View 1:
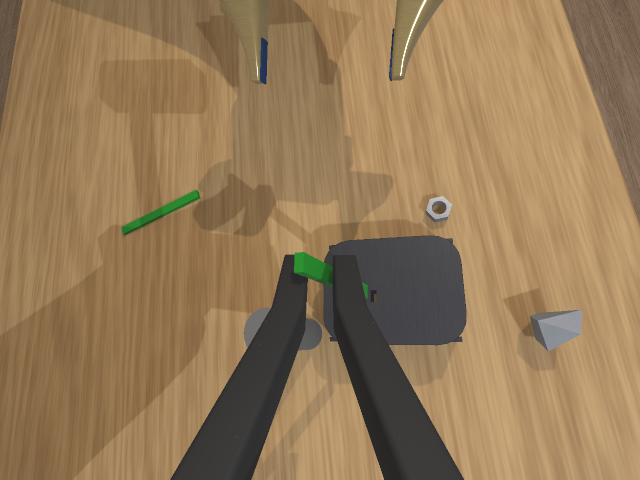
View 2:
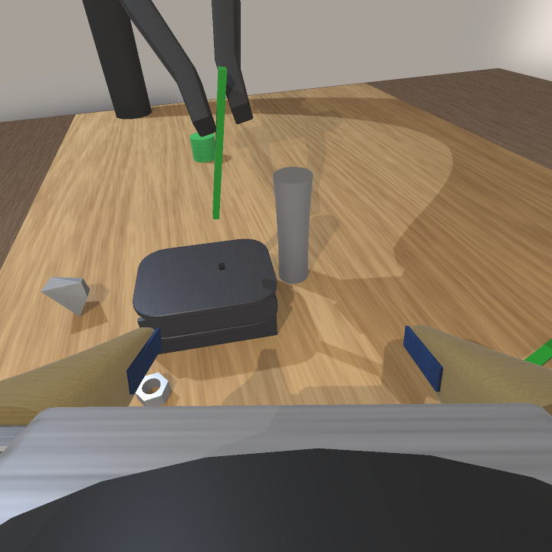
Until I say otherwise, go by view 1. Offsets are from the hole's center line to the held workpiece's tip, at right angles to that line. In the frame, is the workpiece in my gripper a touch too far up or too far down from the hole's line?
down
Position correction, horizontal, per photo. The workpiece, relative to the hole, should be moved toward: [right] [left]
Right
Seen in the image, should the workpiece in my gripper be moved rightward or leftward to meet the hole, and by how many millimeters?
Rightward, 1.4 mm
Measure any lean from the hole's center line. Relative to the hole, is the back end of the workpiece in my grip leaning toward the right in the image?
No
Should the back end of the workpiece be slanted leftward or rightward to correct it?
It should be slanted rightward.
